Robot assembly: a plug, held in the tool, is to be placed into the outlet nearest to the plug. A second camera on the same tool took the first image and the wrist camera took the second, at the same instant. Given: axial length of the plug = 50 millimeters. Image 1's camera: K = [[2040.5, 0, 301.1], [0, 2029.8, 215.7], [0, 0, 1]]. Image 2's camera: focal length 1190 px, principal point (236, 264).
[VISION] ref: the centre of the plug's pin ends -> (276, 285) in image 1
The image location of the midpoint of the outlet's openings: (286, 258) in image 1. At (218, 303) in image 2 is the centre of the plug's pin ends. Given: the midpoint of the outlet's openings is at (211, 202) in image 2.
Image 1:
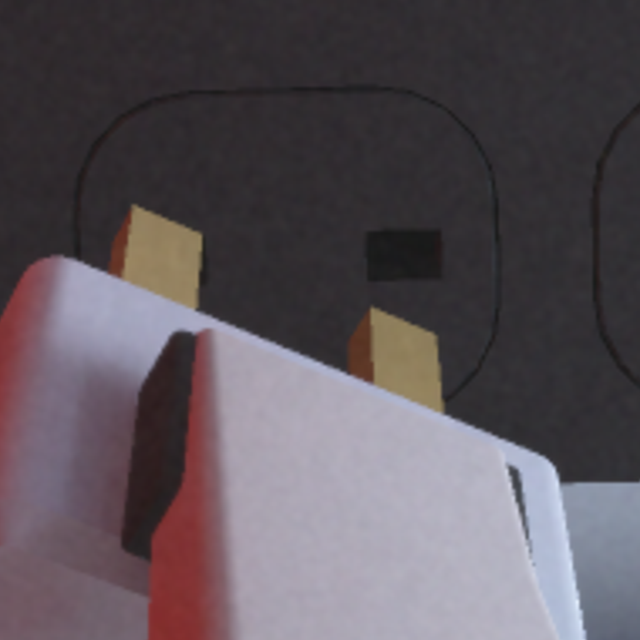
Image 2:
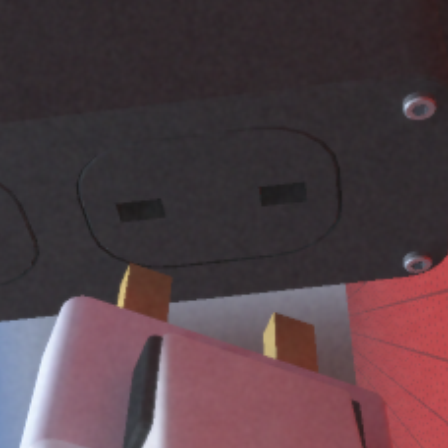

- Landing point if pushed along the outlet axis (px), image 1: (284, 256)
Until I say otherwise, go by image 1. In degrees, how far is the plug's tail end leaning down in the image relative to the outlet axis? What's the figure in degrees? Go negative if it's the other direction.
24
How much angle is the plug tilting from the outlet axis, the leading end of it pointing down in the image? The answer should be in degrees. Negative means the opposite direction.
-24
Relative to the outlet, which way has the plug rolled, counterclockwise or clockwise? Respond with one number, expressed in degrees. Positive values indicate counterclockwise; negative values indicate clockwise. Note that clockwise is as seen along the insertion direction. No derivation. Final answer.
-29
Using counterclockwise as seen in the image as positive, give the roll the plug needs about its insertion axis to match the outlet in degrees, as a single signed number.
29
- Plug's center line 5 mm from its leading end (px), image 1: (276, 318)
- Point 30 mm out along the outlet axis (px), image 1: (273, 310)
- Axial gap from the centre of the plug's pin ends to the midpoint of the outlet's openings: 0.0185 m
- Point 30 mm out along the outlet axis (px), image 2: (220, 371)
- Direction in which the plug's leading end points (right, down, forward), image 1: [0.00, -0.51, 0.86]
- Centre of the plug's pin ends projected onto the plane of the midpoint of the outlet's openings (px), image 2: (213, 203)
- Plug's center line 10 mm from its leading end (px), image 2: (217, 342)
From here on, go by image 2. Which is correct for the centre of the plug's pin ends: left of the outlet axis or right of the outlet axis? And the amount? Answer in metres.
0.0002 m right
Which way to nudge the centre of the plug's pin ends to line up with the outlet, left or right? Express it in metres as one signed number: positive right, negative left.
-0.0002
